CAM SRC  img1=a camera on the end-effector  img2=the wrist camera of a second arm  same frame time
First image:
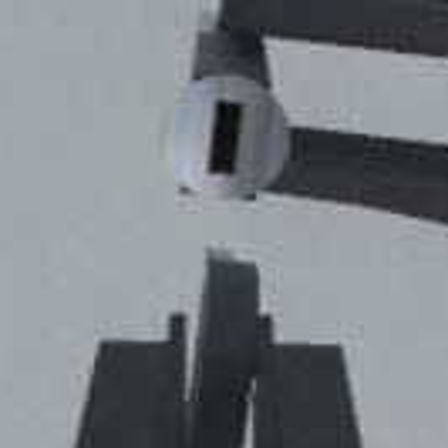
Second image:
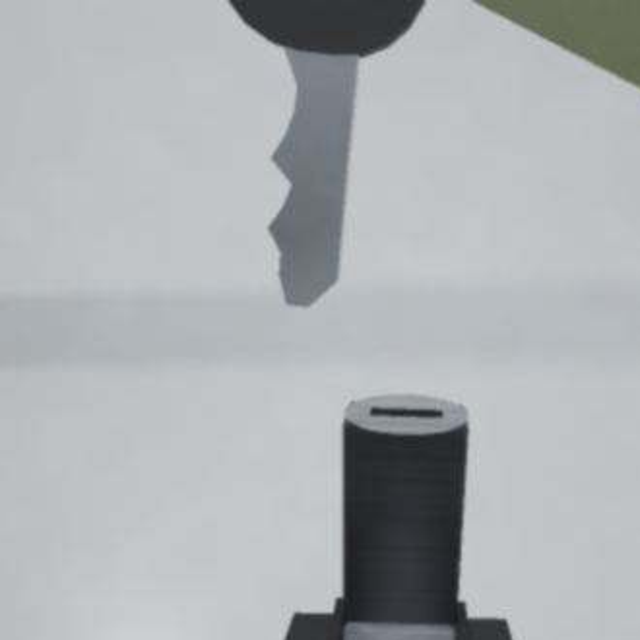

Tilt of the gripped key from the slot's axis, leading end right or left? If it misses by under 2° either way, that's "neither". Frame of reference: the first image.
neither
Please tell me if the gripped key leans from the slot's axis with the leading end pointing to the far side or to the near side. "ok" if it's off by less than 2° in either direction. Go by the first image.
Far side
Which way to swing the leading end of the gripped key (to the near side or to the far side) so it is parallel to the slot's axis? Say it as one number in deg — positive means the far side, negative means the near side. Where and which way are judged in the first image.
-5
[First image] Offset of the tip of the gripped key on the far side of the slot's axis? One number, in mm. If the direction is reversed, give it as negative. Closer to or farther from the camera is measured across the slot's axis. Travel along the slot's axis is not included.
+11.5
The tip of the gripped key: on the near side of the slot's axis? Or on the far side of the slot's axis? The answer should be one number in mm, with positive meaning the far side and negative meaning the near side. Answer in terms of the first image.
+11.5
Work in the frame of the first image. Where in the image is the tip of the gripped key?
(214, 279)
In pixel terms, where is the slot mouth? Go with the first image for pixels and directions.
(225, 138)
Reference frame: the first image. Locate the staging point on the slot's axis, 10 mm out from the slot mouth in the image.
(225, 163)
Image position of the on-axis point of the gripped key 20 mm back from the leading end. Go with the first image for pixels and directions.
(215, 340)
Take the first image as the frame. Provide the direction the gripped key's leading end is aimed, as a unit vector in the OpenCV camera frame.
[-0.01, -0.13, 0.99]
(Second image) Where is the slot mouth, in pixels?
(406, 413)
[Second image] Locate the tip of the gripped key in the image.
(299, 303)
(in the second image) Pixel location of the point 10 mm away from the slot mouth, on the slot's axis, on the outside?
(409, 323)
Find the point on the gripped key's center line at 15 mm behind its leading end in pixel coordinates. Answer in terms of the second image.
(310, 151)
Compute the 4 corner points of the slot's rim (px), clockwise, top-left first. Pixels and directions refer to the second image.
(371, 407), (442, 410), (443, 418), (369, 416)
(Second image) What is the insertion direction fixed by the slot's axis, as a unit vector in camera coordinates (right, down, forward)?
[-0.03, 0.92, 0.38]
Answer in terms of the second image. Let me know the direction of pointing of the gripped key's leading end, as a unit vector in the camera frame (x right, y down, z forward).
[-0.13, 0.92, 0.38]
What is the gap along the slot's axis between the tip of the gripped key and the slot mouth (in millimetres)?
11.7
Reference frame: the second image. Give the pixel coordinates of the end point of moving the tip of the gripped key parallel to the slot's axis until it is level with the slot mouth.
(301, 410)
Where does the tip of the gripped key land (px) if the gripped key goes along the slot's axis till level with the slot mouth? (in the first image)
(214, 241)
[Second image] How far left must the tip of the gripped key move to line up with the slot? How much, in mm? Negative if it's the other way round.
-11.5
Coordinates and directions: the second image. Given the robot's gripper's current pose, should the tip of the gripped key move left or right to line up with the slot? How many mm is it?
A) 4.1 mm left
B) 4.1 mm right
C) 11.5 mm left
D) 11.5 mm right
D
